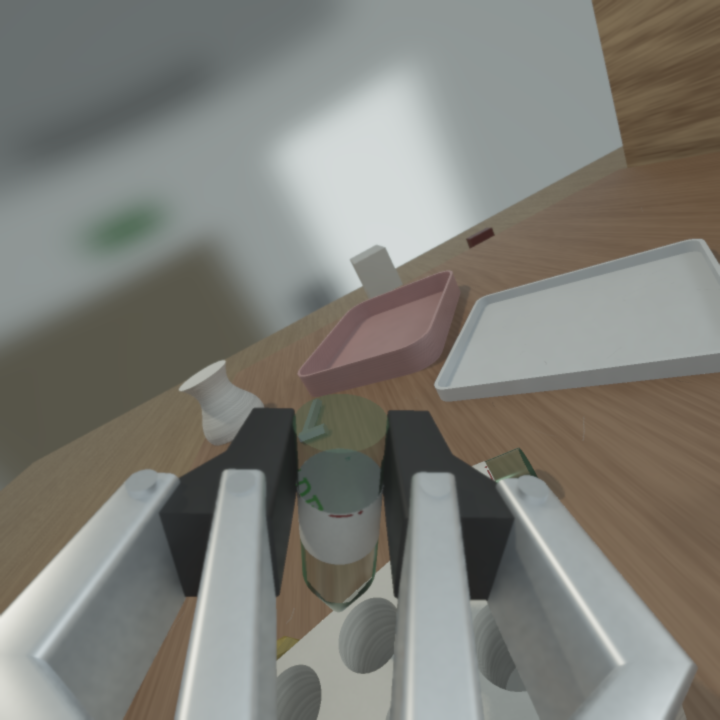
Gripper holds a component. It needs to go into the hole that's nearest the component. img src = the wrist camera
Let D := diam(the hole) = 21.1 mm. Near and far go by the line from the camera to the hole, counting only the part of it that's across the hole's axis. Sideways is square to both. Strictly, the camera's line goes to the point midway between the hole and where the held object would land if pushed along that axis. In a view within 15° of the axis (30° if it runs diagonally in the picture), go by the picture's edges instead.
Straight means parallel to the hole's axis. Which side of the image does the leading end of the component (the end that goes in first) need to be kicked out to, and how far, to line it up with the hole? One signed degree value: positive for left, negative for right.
-20°

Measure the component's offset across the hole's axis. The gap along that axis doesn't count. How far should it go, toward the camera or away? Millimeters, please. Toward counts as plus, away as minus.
+2.1 mm

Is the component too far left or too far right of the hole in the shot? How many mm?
Left, 1.8 mm

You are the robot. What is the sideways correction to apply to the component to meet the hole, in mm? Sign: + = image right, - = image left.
+1.8 mm

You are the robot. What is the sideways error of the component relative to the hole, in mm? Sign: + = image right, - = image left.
-1.8 mm

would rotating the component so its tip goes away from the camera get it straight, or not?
no
